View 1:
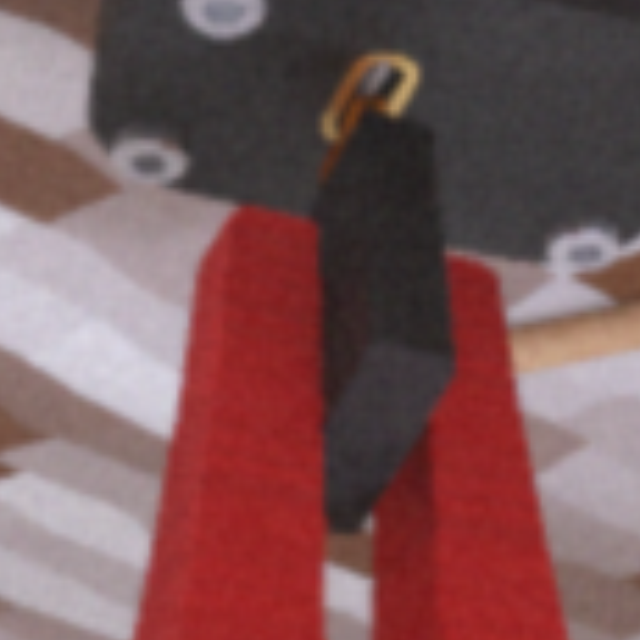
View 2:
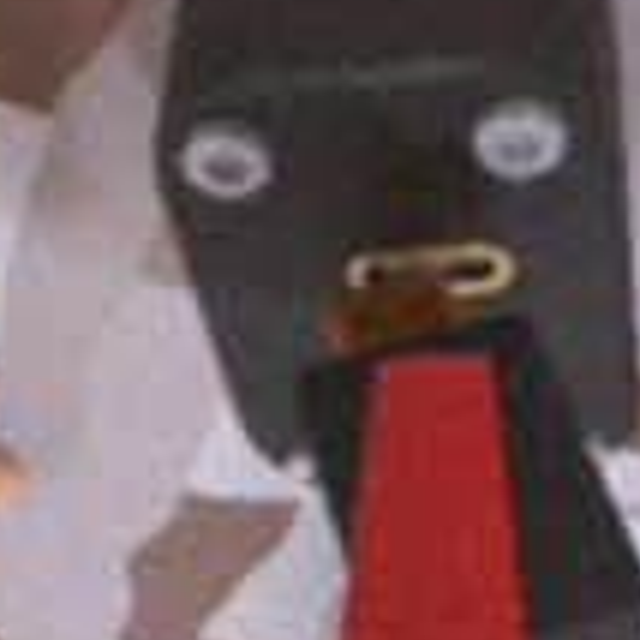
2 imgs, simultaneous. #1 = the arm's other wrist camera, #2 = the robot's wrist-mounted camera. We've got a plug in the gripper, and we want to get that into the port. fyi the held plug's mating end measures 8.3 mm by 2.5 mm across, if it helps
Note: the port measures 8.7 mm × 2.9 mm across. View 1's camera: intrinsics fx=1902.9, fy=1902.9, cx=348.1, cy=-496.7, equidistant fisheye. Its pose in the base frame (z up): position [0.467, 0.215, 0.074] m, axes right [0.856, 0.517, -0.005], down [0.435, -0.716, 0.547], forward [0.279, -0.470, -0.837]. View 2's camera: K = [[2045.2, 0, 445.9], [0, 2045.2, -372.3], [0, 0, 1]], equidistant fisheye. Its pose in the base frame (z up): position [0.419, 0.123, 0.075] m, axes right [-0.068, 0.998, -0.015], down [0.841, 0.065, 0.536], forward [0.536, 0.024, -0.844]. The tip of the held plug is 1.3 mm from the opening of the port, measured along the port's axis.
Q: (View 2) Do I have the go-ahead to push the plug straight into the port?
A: No. Tilt the plug's rear end 17° left and 8° away from the camera, pivoting on its tip. Turn it 3° counterclockwise, as seen from its rear end. Move the plug 3 mm right. Then slide it straight in.
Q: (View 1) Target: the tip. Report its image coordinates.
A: (352, 140)
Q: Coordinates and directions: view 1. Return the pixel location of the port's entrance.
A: (369, 100)
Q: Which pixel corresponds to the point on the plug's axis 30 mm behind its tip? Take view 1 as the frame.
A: (364, 432)
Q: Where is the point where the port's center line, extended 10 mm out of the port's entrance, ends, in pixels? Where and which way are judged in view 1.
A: (369, 218)
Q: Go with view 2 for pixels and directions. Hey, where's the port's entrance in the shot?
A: (429, 271)
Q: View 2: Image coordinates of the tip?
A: (382, 289)
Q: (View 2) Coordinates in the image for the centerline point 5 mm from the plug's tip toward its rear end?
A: (402, 343)
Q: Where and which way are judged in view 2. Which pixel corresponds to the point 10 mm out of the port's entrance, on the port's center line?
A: (426, 397)
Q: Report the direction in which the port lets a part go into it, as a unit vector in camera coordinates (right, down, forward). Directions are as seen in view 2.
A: [0.01, -0.54, 0.84]
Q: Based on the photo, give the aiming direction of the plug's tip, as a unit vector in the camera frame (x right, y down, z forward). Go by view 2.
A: [-0.28, -0.41, 0.87]
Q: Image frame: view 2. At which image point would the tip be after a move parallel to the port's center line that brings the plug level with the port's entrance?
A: (382, 273)
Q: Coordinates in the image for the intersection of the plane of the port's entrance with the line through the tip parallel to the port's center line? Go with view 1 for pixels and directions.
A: (352, 125)
